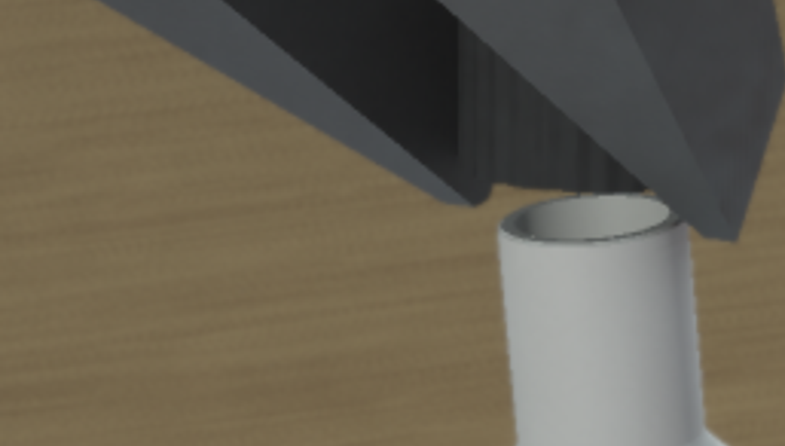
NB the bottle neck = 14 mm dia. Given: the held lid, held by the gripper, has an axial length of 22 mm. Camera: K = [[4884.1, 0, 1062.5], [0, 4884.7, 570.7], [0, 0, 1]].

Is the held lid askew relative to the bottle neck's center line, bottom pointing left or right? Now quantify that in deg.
Left, 5.8 deg
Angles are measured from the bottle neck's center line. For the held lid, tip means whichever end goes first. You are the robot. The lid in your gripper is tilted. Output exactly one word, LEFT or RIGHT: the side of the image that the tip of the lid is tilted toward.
LEFT
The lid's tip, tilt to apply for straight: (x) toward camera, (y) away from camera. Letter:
y
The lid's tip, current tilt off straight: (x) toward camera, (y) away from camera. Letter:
x
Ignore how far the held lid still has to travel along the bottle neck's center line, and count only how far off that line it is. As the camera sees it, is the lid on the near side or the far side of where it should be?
the far side
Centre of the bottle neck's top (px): (592, 217)
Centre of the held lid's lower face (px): (589, 168)
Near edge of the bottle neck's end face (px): (594, 243)
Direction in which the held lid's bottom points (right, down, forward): [-0.04, 0.96, 0.26]
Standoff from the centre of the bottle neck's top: 3 mm
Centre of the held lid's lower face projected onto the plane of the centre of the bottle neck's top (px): (593, 211)
